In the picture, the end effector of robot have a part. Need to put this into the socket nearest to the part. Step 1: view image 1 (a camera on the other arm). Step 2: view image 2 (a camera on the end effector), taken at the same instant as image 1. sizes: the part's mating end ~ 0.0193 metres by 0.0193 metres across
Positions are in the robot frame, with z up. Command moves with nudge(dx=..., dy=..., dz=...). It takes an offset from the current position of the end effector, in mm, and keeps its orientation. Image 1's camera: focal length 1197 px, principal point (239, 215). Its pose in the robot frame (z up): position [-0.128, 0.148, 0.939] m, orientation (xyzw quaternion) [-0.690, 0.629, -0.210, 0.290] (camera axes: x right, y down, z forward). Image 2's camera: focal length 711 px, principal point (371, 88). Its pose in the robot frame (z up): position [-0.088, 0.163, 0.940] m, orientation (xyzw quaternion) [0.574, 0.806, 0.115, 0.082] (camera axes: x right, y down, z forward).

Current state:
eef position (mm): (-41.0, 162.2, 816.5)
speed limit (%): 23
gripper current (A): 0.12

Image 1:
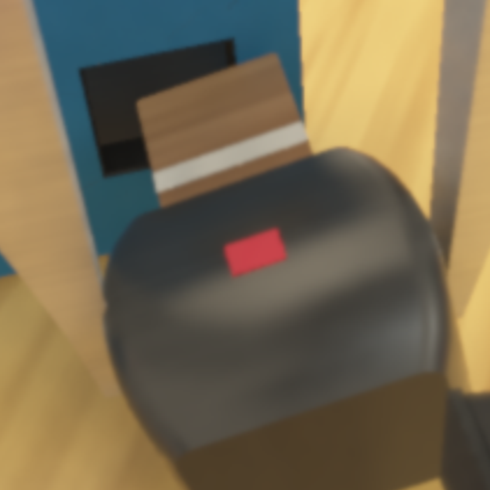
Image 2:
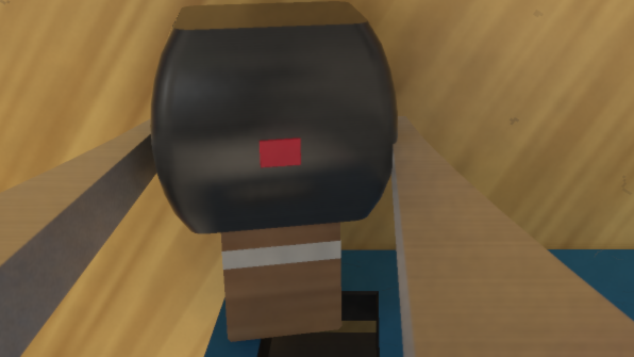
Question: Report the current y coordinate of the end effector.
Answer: 162.2
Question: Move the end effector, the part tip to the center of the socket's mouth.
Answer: nudge(dx=-1.1, dy=7.6, dz=3.0)
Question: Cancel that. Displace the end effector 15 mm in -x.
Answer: nudge(dx=-15.0, dy=0.0, dz=0.0)
